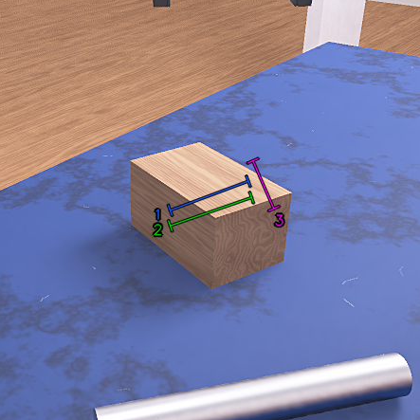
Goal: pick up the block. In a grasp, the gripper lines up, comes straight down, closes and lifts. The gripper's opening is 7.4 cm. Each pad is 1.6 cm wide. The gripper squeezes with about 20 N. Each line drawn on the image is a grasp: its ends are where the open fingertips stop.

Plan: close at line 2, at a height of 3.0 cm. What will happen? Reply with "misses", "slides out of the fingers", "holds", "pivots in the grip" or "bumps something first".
holds
